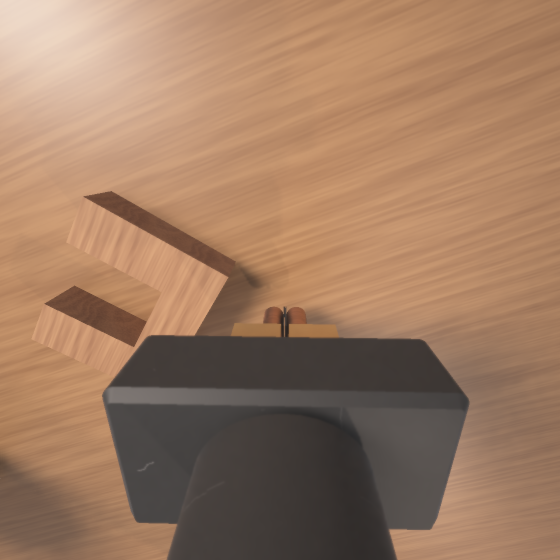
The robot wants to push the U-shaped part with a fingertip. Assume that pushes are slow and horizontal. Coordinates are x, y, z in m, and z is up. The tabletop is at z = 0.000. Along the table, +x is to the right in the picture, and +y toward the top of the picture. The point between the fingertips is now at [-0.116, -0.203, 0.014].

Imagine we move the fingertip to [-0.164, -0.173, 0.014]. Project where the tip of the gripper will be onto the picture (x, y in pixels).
[185, 261]

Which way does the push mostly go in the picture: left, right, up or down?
left

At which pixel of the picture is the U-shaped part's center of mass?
[144, 303]

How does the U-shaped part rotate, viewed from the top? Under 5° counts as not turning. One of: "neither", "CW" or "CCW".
CCW

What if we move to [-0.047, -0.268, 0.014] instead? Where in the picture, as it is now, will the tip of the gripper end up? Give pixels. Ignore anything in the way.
[402, 416]
